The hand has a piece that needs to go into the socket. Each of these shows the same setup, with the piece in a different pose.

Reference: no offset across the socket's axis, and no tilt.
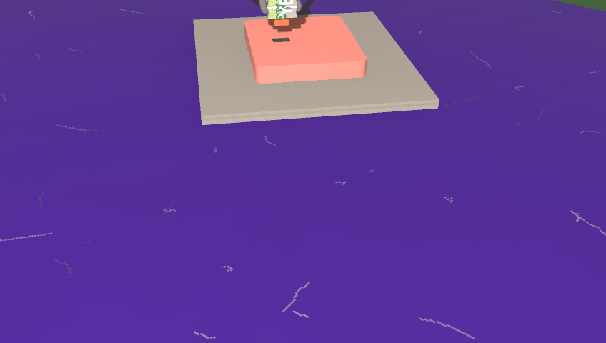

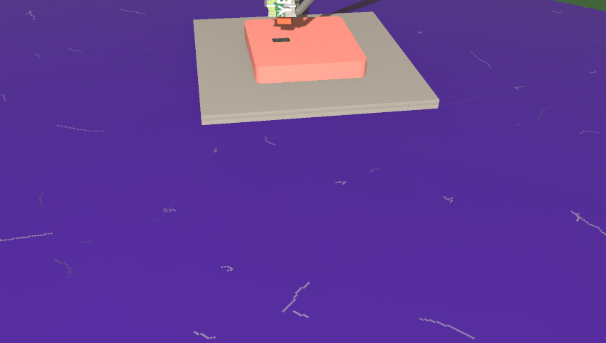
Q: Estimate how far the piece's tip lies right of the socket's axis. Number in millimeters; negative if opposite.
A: +2.3
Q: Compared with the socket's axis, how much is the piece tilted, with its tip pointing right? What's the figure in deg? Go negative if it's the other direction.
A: +5
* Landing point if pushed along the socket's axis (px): (284, 37)
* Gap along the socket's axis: 9.3 mm

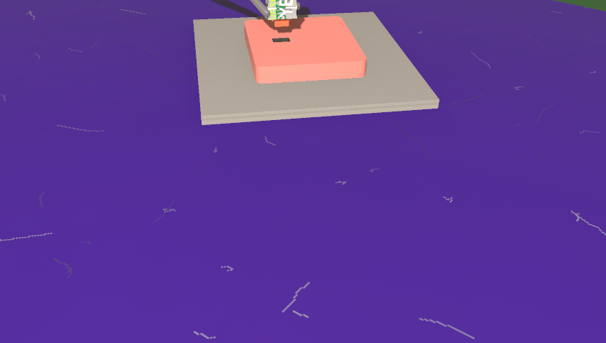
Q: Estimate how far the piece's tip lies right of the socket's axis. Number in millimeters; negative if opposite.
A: +0.1
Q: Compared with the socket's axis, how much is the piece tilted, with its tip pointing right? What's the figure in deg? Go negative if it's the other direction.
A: 0
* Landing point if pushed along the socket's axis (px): (281, 40)
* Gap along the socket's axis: 9.3 mm

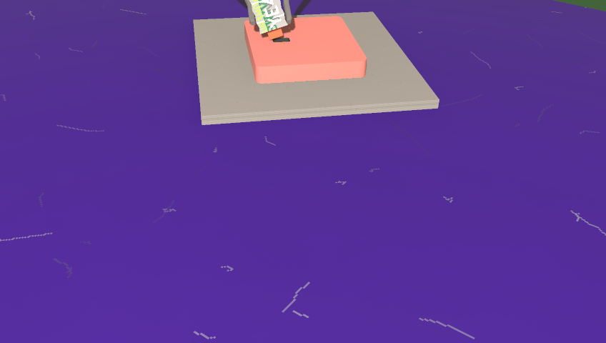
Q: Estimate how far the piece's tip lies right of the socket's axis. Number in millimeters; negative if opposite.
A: -2.9
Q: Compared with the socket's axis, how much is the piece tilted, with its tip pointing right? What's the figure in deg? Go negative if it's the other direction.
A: +18
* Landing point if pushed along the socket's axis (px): (276, 39)
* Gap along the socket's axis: 1.7 mm

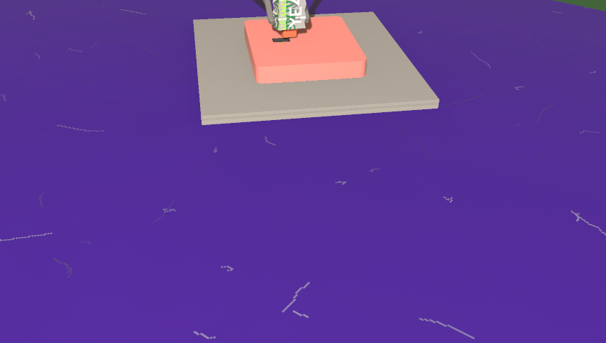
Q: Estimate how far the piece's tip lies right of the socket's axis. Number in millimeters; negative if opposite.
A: +4.6
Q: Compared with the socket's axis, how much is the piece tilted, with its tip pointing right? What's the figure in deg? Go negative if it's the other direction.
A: -1
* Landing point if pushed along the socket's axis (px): (288, 38)
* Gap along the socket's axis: 1.6 mm

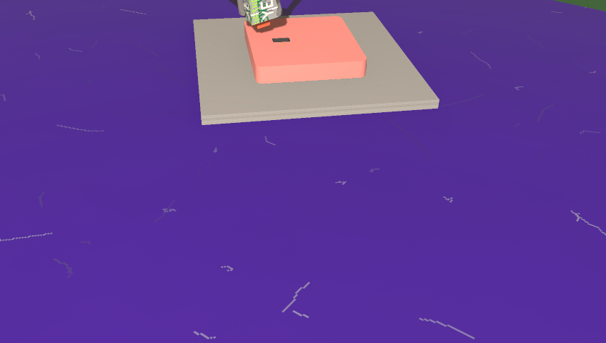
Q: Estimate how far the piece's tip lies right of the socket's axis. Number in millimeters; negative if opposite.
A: -11.1
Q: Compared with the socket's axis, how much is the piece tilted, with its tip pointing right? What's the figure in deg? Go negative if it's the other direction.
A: +4
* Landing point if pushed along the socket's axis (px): (262, 36)
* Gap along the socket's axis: 7.4 mm

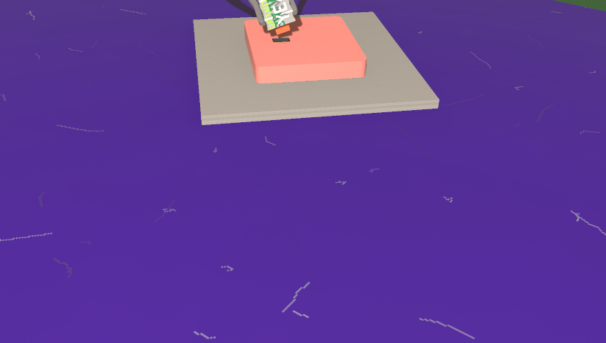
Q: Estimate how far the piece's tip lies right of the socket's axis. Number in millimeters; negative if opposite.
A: +1.2
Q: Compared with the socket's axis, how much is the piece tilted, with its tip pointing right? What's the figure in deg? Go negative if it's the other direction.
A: +17
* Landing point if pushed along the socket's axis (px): (283, 41)
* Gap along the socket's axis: 6.4 mm

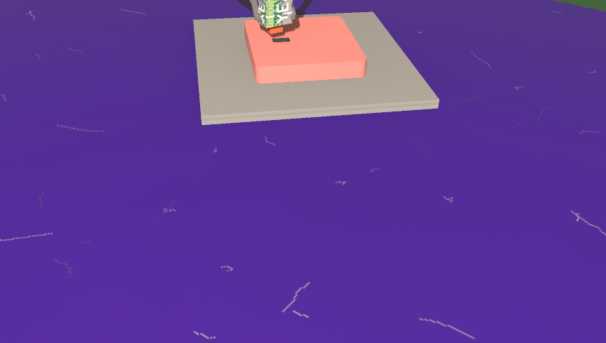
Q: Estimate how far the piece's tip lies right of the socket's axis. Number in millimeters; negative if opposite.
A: -3.7
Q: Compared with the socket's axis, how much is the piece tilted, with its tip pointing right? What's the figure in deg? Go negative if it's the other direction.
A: -1
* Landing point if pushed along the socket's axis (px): (275, 40)
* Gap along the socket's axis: 5.5 mm
